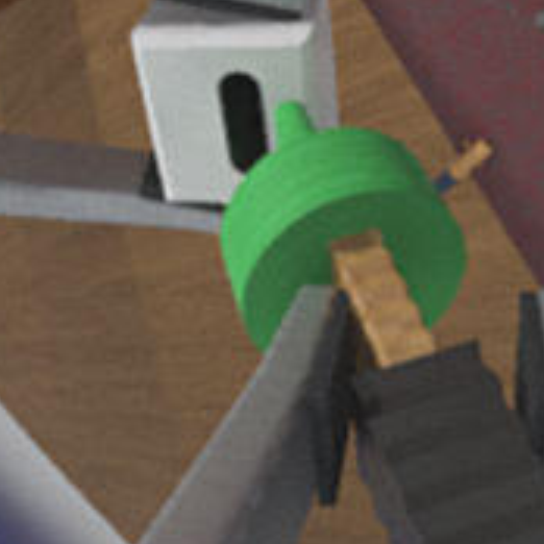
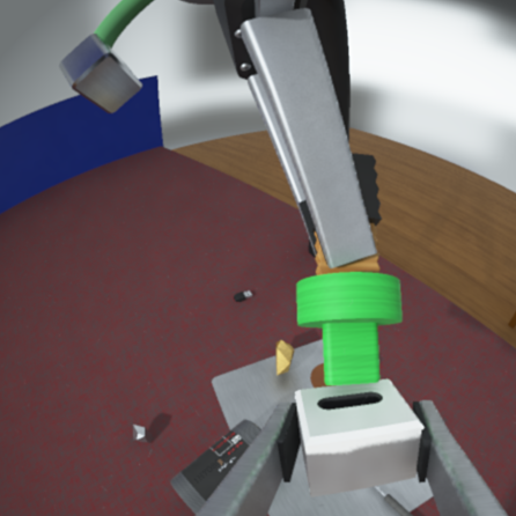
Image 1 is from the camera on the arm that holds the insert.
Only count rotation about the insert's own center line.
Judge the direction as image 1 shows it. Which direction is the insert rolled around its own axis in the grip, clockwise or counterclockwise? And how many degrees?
1 deg clockwise
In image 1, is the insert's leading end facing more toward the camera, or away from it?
away
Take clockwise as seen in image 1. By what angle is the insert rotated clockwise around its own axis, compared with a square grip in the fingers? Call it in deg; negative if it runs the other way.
1
